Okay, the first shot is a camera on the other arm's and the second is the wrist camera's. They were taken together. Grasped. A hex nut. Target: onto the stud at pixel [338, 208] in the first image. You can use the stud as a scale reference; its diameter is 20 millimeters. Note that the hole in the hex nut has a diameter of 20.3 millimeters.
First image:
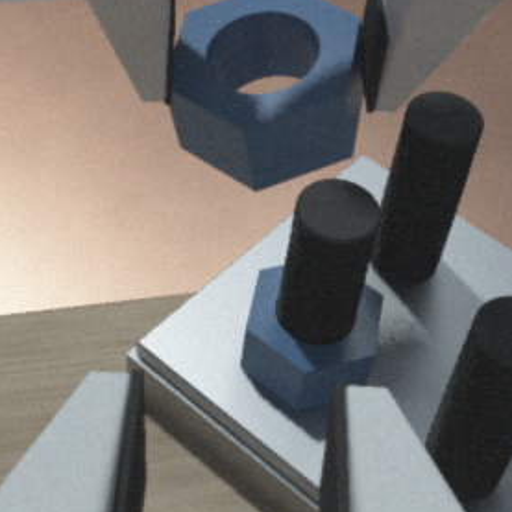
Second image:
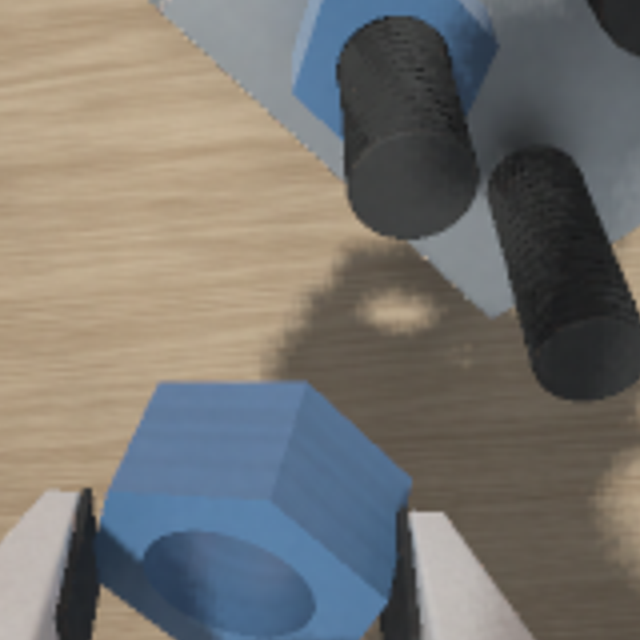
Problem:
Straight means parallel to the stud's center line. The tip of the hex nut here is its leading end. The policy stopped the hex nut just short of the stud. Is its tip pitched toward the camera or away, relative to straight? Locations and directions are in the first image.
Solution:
Its tip is pitched away from the camera.
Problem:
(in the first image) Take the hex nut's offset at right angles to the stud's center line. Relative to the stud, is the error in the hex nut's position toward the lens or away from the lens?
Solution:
Toward the lens
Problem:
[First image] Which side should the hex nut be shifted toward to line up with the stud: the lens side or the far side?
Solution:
the far side
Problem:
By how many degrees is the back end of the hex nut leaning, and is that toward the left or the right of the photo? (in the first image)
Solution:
12.1°, toward the left.
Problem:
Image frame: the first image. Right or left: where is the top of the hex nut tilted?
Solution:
left
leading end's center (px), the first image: (274, 115)
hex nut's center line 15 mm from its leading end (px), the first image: (263, 59)
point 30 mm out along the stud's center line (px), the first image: (360, 111)
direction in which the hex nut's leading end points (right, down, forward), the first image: [0.15, 0.63, 0.76]
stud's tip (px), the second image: (412, 189)
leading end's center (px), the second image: (265, 471)
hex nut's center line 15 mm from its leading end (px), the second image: (232, 571)
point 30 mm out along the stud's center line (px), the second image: (433, 320)
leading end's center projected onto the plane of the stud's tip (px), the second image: (272, 265)
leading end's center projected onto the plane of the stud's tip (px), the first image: (252, 259)
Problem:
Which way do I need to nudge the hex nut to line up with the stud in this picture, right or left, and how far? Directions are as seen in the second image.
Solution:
Right, 21.8 mm
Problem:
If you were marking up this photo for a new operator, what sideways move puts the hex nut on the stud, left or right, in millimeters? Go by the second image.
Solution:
Right, 21.8 mm
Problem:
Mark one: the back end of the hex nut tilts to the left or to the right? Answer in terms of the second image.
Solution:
left
